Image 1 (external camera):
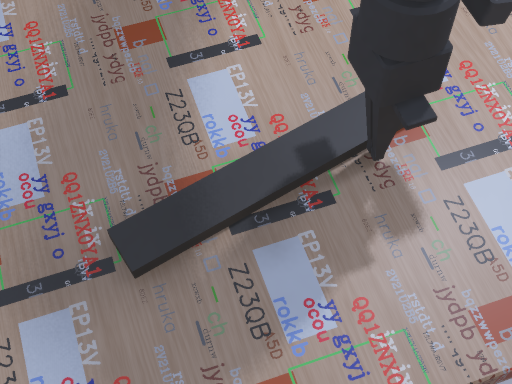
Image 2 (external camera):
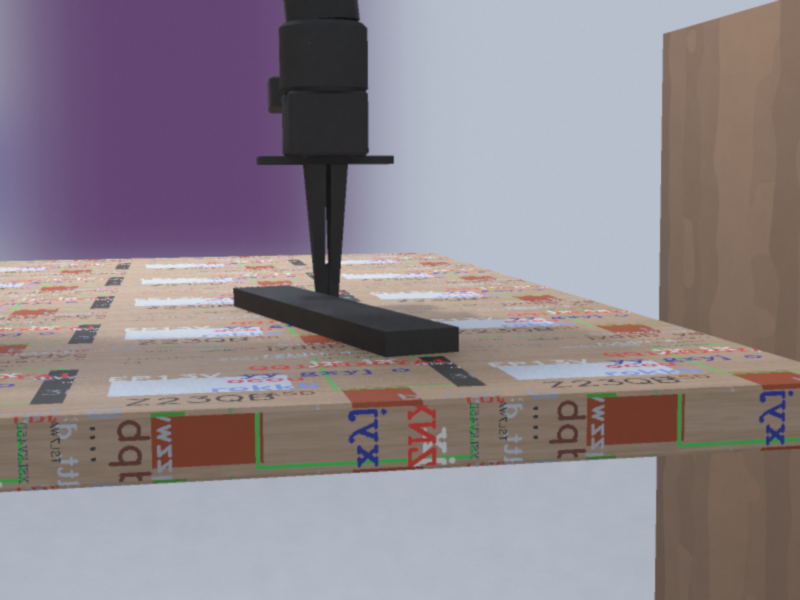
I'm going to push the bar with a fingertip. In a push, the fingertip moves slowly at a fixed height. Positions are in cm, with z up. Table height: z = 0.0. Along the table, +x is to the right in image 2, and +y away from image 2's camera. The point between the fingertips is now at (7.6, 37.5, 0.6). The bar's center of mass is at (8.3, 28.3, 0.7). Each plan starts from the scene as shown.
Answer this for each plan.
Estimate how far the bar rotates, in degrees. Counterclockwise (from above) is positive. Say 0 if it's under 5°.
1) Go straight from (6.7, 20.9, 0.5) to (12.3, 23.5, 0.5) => 17
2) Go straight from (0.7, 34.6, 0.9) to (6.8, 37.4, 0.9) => -18
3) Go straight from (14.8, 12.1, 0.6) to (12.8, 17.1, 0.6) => 0
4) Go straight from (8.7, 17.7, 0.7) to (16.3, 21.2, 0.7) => 24
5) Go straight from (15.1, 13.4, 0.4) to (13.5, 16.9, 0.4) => 0
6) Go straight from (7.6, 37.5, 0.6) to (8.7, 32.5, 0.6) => 0
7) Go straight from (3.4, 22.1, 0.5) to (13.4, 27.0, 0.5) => 28
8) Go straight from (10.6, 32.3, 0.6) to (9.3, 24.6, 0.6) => -9
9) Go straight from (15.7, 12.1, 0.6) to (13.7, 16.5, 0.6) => 0
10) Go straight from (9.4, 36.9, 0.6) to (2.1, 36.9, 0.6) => 17
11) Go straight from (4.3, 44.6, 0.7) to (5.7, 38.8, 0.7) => 0
